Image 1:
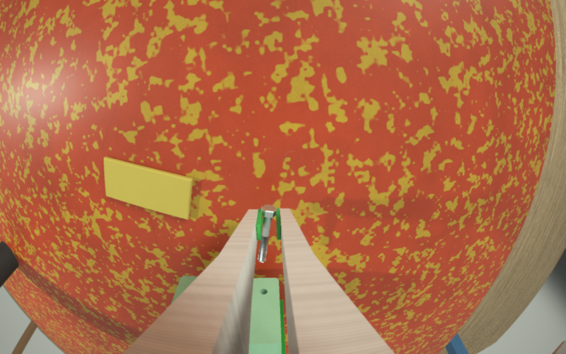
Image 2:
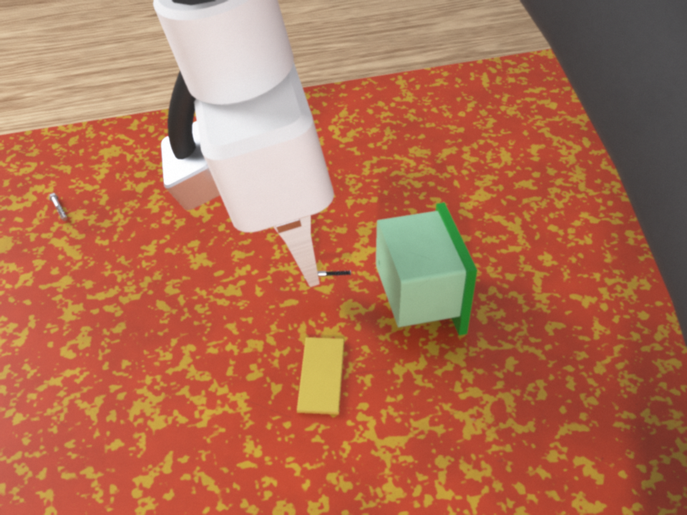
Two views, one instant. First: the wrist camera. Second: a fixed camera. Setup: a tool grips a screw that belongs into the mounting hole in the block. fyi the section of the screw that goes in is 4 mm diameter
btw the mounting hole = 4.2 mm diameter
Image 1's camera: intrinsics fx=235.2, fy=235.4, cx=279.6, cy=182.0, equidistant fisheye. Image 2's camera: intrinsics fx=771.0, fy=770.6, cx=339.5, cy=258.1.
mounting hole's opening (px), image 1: (263, 291)
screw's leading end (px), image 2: (350, 272)
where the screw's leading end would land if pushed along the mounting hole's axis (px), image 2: (379, 268)
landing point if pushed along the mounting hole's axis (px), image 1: (263, 284)
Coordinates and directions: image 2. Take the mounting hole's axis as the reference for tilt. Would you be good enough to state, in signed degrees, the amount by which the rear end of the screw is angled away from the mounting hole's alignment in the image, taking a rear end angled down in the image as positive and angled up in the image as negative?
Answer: -7.1°
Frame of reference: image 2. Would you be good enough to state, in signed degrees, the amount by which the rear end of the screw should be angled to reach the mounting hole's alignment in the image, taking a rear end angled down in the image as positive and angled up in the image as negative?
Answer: +7.1°
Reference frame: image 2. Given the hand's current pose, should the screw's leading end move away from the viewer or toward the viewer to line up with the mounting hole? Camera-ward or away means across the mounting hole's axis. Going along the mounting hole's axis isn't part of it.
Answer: toward
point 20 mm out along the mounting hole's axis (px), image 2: (350, 267)
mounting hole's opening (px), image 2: (379, 262)
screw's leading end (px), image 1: (261, 260)
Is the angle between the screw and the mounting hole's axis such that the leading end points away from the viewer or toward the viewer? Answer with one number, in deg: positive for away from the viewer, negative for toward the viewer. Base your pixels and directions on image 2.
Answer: -6.6
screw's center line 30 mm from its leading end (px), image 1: (269, 211)
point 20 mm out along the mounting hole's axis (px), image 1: (261, 266)
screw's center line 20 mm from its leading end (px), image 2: (321, 273)
